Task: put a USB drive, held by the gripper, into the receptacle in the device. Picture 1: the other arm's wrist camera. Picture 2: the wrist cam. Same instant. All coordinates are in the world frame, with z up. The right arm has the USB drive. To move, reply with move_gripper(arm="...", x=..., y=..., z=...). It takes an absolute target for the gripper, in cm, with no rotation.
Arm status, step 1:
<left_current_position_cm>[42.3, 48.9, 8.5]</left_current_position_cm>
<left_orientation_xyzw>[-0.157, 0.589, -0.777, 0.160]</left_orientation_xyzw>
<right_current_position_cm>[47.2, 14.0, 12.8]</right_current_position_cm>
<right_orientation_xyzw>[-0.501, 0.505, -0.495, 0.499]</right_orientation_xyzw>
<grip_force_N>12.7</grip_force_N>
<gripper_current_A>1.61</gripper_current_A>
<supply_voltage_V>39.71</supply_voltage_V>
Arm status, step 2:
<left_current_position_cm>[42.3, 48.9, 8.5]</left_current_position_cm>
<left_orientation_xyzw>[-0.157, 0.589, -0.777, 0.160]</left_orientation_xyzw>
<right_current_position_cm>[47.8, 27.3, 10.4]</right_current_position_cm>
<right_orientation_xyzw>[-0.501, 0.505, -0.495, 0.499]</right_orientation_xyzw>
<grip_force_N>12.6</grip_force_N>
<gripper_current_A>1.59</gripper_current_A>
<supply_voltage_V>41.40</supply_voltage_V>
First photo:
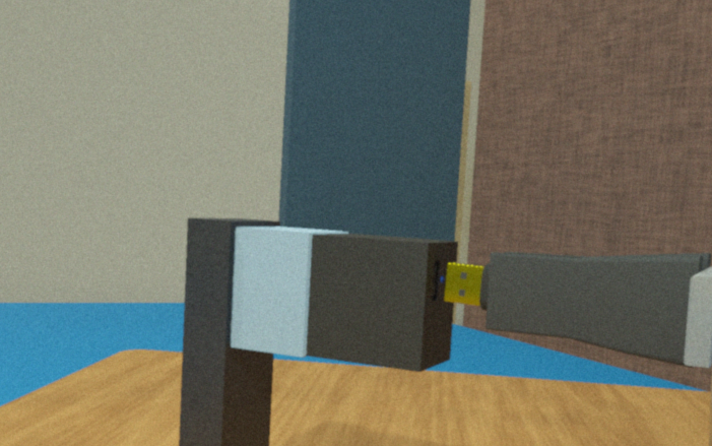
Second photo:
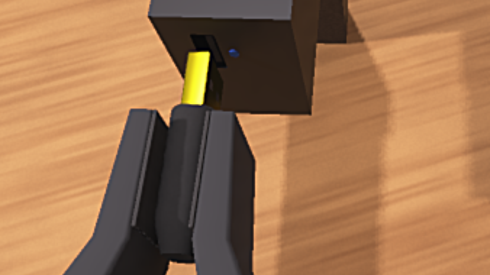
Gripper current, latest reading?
1.59 A
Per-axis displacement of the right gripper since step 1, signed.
[0.6, 13.3, -2.4]
